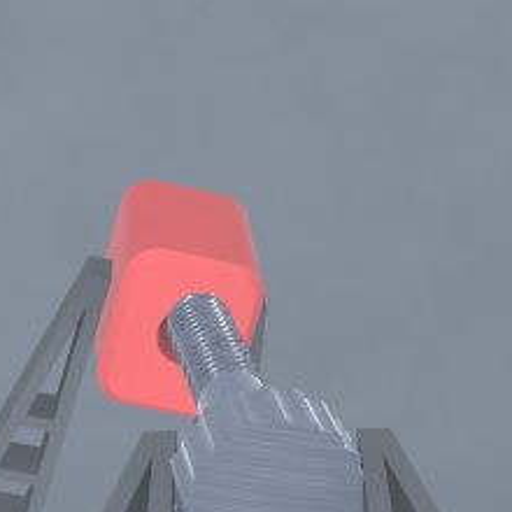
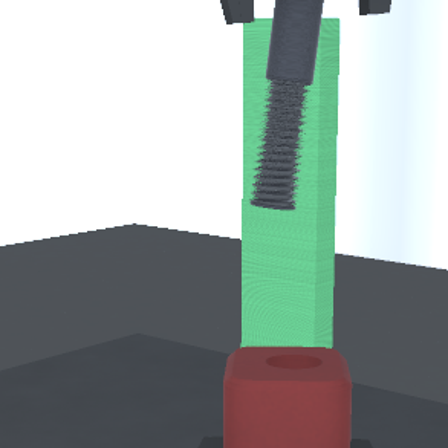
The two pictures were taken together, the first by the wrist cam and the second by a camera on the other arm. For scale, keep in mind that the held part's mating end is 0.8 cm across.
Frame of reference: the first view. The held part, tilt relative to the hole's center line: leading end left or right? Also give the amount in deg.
Left, 7°

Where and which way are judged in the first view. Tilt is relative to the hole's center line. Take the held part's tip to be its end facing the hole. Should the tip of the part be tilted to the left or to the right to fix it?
The tip should be tilted to the right.

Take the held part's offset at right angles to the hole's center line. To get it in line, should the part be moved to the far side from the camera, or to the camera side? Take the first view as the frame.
To the far side from the camera, 13.5 mm.

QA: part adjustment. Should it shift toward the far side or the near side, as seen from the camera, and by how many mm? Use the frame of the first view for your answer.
Far side, 13.5 mm

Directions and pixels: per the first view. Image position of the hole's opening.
x=189, y=336

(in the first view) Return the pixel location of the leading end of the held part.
x=198, y=320

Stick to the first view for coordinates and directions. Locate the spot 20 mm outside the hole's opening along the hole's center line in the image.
x=199, y=408

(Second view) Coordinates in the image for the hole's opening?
x=294, y=361

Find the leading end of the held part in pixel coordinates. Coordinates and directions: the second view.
x=272, y=207

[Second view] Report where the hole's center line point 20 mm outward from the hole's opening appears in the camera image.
x=296, y=235

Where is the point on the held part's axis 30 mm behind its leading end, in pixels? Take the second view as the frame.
x=296, y=20

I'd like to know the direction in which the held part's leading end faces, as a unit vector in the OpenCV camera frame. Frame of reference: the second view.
[-0.13, 0.97, 0.18]

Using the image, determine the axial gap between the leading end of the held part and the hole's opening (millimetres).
22.8 mm

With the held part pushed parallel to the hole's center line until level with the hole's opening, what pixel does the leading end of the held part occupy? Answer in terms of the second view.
x=270, y=341

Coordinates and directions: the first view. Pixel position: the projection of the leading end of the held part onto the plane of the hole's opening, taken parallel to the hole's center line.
x=187, y=245

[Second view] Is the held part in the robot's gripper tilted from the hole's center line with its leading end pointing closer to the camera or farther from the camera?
Closer

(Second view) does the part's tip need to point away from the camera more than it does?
yes

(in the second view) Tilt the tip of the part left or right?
Right

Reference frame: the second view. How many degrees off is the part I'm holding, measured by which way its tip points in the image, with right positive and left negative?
-7°
